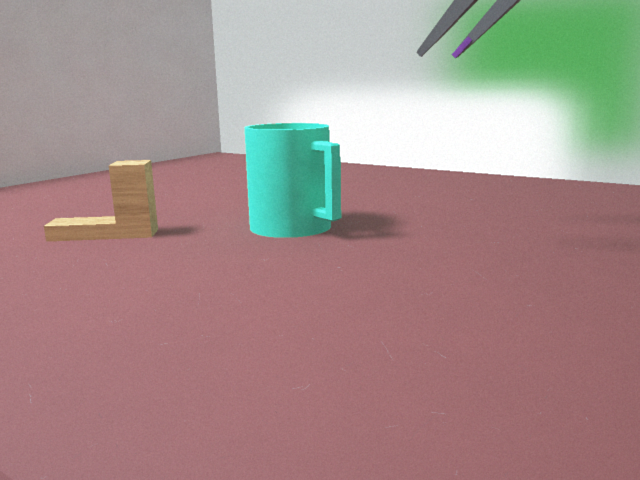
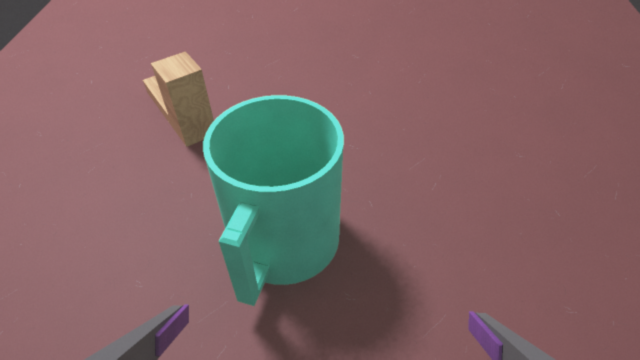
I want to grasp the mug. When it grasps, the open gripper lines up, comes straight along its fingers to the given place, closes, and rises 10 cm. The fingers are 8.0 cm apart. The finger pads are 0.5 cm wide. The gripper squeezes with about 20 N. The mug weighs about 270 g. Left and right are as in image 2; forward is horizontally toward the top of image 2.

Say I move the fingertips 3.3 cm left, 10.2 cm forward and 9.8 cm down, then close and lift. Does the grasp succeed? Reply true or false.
true

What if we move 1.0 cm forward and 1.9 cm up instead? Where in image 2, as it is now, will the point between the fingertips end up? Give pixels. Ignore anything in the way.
[327, 251]

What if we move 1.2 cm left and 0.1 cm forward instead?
[285, 313]

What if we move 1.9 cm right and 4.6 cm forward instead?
[378, 193]
